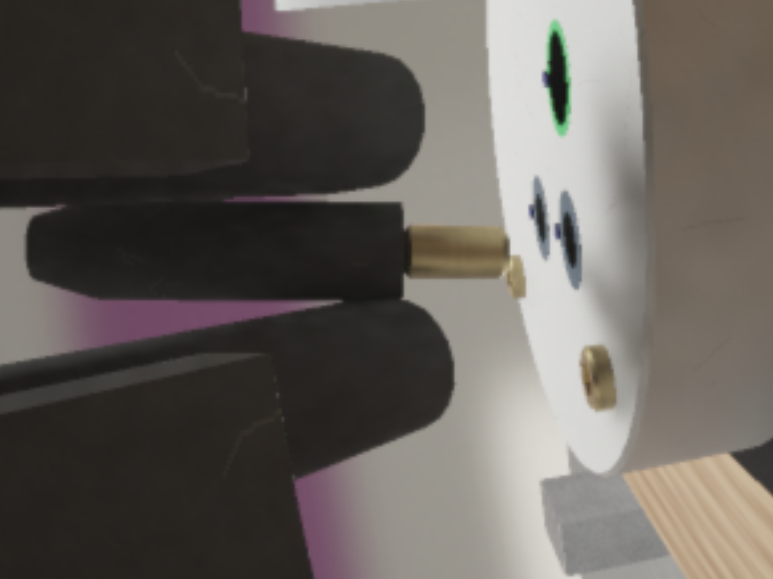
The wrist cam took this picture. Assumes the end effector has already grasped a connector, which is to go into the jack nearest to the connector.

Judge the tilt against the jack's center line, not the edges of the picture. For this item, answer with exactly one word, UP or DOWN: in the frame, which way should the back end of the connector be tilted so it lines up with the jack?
DOWN

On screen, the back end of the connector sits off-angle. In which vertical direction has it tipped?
Up
